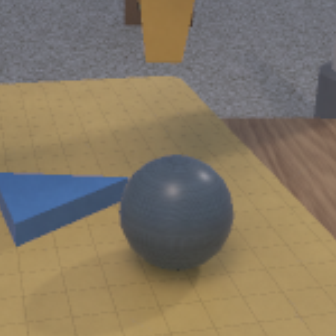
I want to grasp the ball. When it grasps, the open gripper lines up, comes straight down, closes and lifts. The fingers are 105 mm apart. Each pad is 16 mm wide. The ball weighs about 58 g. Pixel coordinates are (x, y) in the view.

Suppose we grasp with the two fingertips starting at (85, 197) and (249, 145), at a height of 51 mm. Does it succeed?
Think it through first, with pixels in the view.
Way in: clear.
The fingers overlap it by 6 mm from their tips.
They meet a corner or a slope.
That's too steep for friction to hold.
Answer: No
